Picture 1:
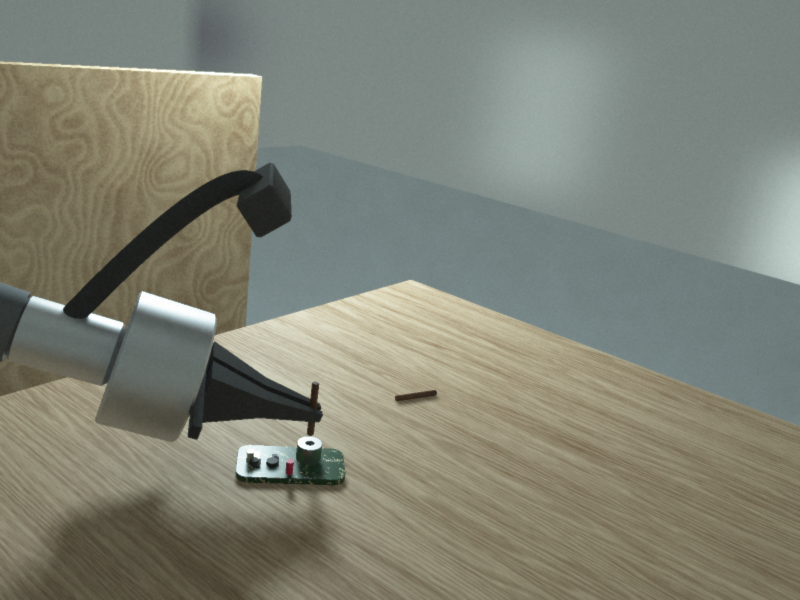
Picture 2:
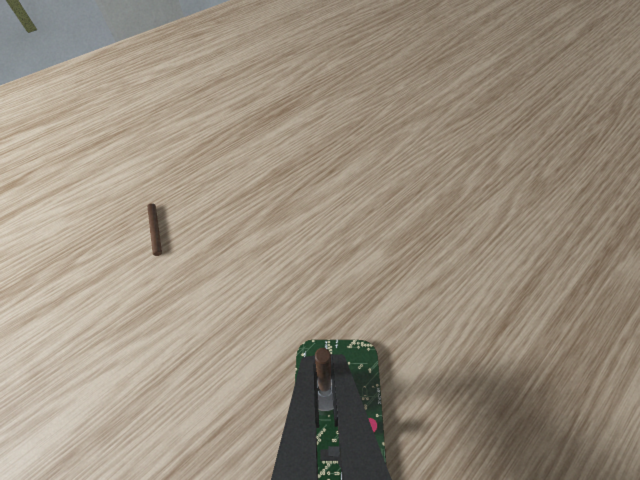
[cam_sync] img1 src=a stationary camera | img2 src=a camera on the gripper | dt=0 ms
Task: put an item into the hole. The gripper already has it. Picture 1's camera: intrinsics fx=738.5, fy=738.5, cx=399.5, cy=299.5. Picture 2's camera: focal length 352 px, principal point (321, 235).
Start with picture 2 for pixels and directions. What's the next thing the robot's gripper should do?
It's lined up and straight, so push it straight in.
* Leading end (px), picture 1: (310, 434)
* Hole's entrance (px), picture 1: (309, 443)
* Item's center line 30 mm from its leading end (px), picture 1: (314, 394)
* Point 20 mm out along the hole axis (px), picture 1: (312, 417)
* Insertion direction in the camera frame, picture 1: [-0.13, 0.93, 0.34]
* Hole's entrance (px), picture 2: (324, 388)
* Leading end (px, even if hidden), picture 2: (324, 385)
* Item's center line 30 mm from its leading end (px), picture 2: (323, 363)
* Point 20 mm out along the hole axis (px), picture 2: (324, 375)
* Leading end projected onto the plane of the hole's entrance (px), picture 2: (324, 388)
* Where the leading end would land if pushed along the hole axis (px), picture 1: (309, 443)
